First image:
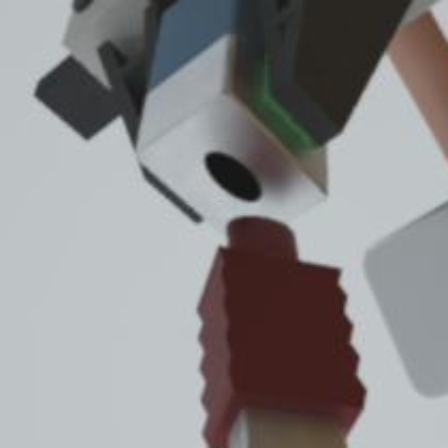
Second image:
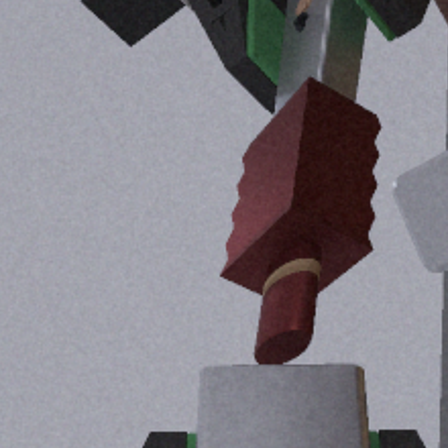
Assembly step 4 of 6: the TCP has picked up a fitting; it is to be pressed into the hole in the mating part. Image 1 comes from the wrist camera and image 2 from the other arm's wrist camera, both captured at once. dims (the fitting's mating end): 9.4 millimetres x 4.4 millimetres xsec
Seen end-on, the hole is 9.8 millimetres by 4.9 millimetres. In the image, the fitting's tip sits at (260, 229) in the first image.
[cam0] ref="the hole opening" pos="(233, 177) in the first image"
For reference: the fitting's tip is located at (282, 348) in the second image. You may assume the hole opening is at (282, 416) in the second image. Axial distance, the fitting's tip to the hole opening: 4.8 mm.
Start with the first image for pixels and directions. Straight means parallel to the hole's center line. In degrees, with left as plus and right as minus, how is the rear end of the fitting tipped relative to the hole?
-7°
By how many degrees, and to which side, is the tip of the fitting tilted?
7° to the left
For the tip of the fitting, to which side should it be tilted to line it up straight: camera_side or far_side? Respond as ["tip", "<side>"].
["tip", "camera_side"]
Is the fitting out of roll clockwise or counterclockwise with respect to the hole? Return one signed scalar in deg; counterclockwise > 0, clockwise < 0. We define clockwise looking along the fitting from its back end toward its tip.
33
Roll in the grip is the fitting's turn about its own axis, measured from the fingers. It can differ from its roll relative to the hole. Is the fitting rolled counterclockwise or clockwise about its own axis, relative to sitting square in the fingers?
clockwise
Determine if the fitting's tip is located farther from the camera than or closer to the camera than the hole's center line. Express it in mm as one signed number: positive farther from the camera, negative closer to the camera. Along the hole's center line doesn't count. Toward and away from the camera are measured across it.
4.1
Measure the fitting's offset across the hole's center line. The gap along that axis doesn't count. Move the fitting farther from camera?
No
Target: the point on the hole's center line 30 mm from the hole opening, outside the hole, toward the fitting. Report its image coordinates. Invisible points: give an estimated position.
(217, 357)
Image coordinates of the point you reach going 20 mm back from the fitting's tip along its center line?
(274, 341)
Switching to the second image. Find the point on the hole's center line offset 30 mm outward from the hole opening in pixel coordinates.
(279, 211)
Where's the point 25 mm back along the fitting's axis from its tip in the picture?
(305, 174)
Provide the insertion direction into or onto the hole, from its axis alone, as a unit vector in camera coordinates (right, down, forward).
[0.00, 0.80, -0.61]
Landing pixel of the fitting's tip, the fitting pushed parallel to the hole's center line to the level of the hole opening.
(282, 388)
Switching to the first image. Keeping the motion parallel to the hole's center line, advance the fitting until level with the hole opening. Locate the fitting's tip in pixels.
(262, 204)
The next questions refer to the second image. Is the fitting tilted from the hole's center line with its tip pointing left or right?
left
